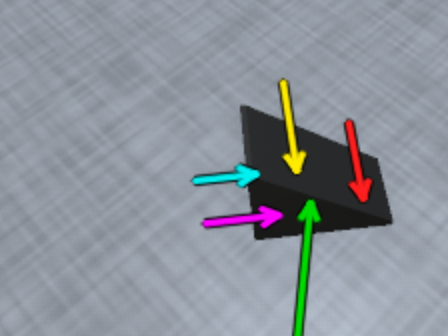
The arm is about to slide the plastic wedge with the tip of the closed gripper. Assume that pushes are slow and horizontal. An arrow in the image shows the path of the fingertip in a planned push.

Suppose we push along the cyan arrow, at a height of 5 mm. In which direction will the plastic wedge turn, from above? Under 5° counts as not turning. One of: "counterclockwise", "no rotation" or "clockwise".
clockwise
